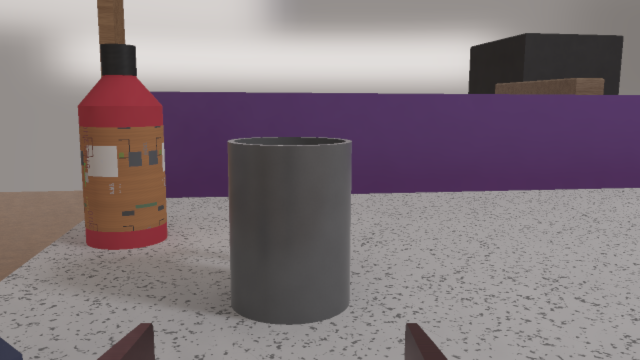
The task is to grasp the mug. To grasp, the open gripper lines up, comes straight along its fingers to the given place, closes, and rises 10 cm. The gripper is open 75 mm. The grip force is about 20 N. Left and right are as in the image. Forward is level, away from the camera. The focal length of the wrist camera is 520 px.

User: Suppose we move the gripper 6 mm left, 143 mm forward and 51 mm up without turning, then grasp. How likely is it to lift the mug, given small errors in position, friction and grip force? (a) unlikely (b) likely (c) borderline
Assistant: c
